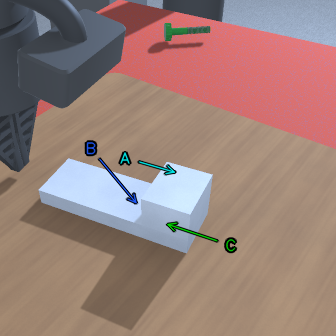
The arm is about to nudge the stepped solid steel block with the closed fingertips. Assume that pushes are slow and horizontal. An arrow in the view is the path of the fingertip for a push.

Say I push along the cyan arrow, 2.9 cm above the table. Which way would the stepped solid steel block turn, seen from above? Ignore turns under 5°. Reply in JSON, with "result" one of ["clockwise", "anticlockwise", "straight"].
{"result": "clockwise"}
